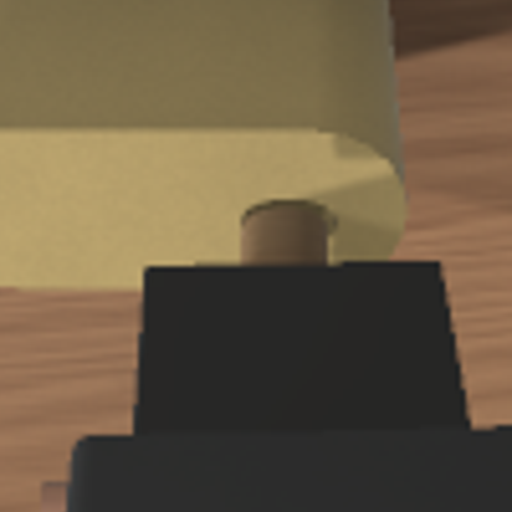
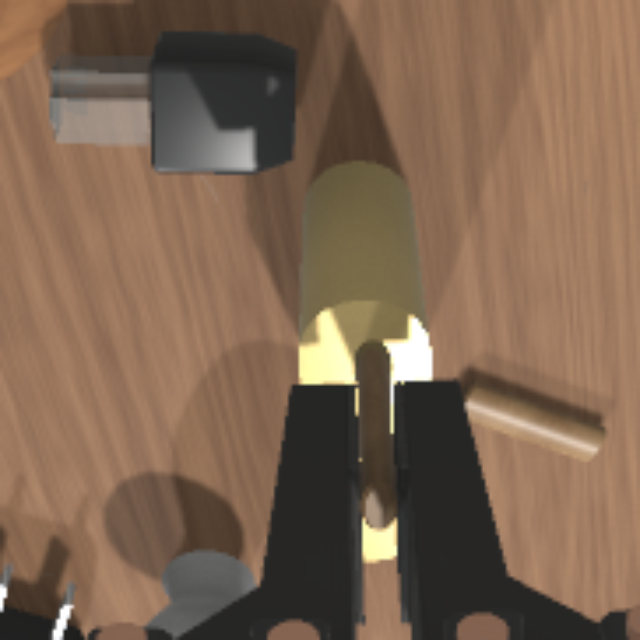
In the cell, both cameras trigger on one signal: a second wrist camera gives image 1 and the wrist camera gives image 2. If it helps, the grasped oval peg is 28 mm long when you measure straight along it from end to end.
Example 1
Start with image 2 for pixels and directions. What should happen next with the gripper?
It's lined up and straight, so slide it straight in.
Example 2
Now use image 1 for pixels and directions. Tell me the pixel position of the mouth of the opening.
x=288, y=223
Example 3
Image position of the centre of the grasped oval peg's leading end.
x=285, y=224
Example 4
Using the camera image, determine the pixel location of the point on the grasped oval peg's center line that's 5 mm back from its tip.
x=284, y=255
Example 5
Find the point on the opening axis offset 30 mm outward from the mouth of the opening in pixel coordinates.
x=285, y=434
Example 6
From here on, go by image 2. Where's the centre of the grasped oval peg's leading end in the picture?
x=373, y=370
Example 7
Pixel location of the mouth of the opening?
x=373, y=367
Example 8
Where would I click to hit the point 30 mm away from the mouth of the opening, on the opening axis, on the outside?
x=380, y=518
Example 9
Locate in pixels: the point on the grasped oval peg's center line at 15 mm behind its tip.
x=376, y=440
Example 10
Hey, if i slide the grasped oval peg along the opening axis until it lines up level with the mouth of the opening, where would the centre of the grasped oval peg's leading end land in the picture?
x=373, y=369
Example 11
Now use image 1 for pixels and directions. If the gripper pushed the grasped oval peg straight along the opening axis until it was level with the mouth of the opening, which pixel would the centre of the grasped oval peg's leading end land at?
x=285, y=223
